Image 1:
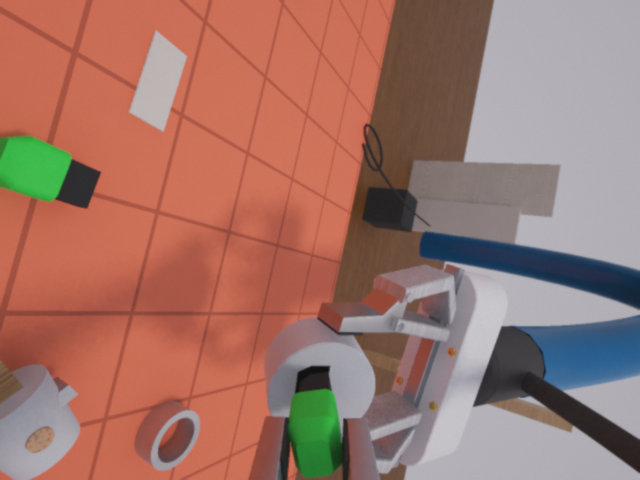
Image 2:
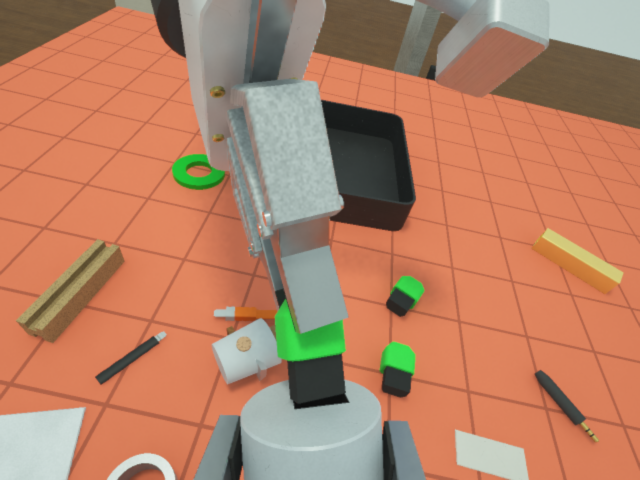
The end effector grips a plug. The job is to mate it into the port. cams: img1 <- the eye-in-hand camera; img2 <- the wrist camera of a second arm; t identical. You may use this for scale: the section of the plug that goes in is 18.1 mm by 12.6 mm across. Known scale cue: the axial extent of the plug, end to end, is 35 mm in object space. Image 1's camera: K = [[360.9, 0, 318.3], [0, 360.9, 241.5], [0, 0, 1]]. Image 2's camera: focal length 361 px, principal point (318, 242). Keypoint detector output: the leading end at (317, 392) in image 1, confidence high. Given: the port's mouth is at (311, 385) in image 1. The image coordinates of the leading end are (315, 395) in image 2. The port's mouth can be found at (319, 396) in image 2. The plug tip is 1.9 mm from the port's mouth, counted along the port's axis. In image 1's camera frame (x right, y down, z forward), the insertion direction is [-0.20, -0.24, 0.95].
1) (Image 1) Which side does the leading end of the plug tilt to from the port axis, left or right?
Right

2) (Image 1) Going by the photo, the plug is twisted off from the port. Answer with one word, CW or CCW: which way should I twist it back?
CW

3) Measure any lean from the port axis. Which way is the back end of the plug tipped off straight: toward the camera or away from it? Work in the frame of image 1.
The back end is tipped toward the camera.

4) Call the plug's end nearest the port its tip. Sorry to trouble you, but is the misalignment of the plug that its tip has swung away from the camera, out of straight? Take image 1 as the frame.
Yes

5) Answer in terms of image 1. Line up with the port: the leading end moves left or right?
Left

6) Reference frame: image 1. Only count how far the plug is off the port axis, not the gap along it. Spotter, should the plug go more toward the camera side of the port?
Yes

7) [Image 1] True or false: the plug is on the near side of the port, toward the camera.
False
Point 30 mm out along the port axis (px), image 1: (327, 439)
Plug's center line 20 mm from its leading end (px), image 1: (316, 426)
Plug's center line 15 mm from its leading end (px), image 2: (311, 351)
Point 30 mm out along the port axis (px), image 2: (315, 315)
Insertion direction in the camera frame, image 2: [0.04, 1.00, 0.05]
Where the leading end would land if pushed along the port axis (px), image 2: (315, 400)
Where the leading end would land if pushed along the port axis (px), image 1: (316, 389)
